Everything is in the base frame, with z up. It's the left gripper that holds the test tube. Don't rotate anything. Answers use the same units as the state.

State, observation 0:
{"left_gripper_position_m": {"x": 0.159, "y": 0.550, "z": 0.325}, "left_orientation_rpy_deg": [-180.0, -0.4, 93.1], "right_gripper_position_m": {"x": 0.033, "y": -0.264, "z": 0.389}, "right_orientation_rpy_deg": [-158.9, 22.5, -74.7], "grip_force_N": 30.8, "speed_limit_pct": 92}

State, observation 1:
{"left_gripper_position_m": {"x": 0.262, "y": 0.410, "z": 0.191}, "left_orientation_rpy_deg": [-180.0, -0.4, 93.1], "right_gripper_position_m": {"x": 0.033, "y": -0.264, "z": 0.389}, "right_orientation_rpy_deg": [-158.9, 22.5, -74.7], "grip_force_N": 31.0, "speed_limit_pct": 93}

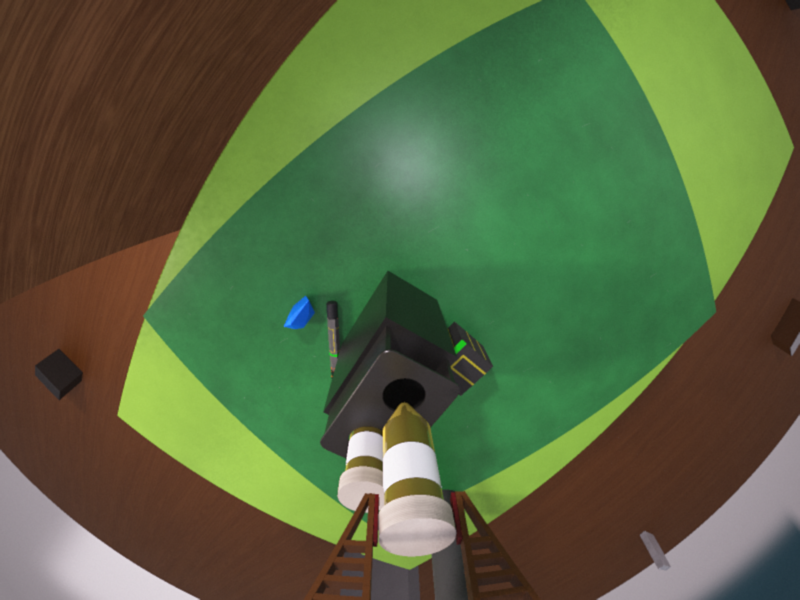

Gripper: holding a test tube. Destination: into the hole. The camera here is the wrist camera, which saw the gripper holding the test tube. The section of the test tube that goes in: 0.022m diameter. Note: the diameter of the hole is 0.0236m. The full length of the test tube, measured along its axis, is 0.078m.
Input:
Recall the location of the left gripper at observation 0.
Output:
{"x": 0.159, "y": 0.550, "z": 0.325}

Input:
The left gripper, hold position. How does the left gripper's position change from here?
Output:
{"x": 0.000, "y": 0.000, "z": 0.000}

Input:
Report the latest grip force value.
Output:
31.0 N
